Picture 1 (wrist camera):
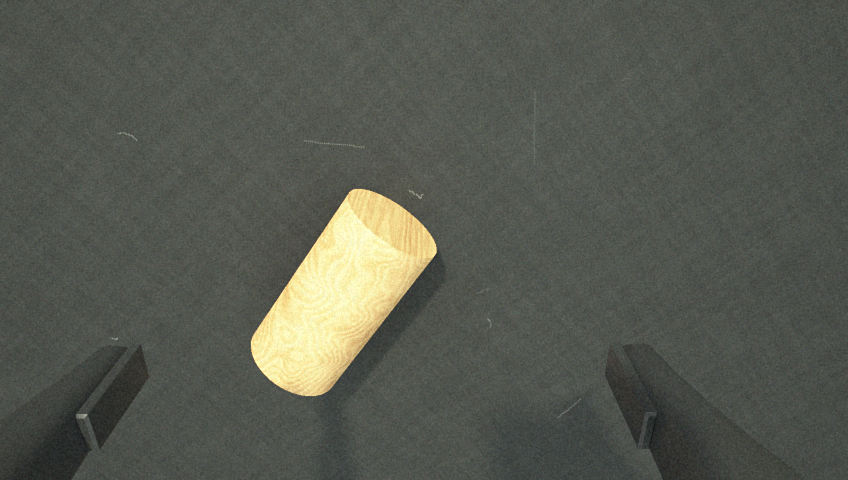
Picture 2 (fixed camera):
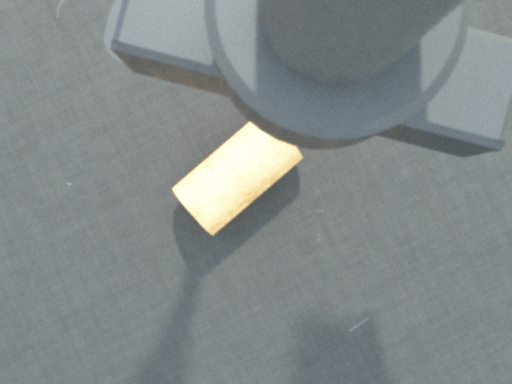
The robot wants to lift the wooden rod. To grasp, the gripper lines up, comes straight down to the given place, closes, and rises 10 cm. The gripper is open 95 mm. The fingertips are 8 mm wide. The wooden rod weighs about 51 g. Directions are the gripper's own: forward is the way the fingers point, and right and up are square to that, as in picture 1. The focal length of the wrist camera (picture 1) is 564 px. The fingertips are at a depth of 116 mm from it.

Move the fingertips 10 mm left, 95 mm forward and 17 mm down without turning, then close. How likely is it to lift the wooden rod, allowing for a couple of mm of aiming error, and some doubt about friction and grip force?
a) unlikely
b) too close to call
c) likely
b
